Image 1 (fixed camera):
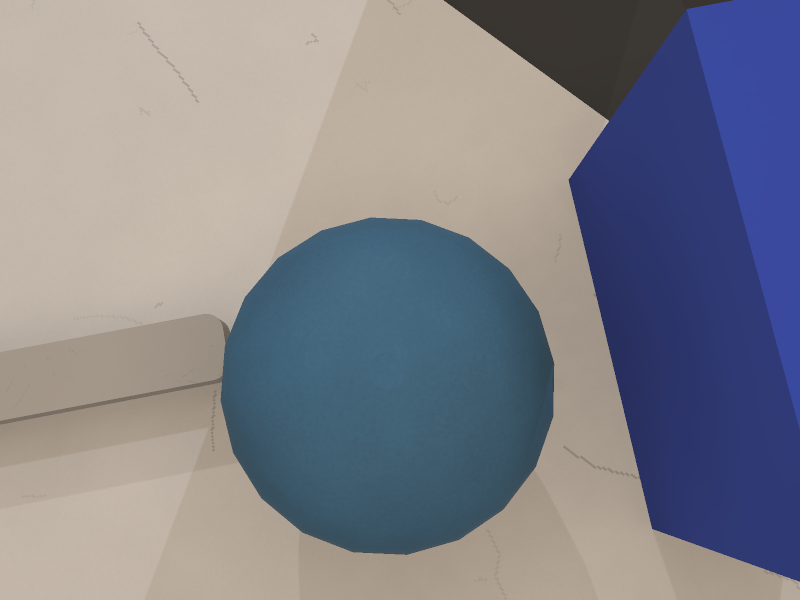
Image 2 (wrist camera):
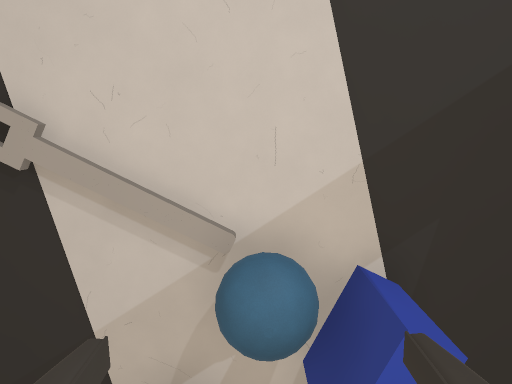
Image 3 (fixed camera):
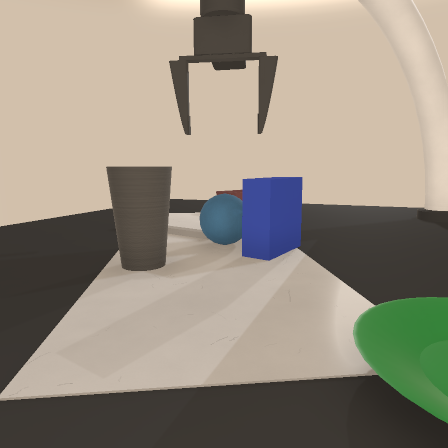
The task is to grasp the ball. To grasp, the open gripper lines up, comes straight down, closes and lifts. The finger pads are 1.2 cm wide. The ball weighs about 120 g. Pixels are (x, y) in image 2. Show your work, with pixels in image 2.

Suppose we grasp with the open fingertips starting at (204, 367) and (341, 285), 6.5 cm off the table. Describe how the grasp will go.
Way in: clear.
The fingers overlap it by 0.9 cm from their tips.
They meet a corner or a slope.
That's too steep for friction to hold.
Answer: It slips out of the fingers as they lift.
